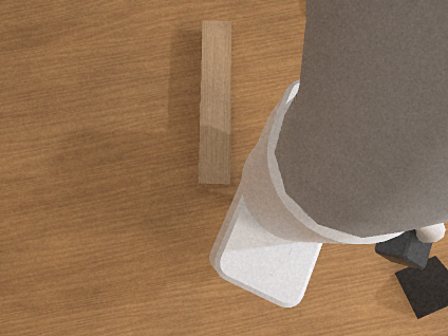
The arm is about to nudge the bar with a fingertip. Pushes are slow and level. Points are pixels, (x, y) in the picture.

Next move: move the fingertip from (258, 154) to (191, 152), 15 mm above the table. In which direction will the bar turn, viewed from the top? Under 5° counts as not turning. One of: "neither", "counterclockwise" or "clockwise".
clockwise
